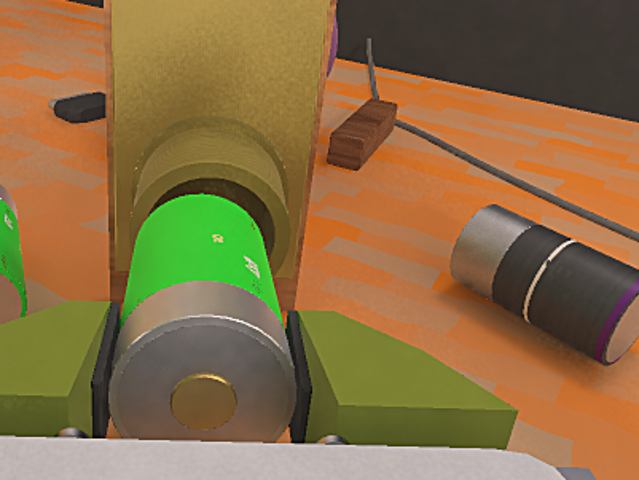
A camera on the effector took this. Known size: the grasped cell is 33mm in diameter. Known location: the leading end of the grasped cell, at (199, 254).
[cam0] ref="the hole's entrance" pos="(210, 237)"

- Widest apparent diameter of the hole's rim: 130 px
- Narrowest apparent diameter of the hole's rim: 114 px
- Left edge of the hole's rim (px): (144, 235)
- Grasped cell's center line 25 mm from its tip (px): (201, 301)
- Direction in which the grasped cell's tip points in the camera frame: [-0.08, -0.40, 0.91]
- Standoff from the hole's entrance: 11 mm
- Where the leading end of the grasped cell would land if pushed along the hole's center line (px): (200, 234)
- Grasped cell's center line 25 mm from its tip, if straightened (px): (197, 311)

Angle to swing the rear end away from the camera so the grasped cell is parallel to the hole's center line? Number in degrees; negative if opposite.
6.2

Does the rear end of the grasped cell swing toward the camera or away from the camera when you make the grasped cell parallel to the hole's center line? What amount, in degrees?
Away, 6.2°

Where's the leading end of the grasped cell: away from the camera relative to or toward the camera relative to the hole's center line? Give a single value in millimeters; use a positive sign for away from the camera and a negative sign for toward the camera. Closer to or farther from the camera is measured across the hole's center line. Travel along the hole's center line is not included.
-1

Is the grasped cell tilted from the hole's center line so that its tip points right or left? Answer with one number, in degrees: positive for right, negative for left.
-1.6

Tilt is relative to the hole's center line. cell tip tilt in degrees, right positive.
-1.6
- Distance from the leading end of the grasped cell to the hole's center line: 3 mm
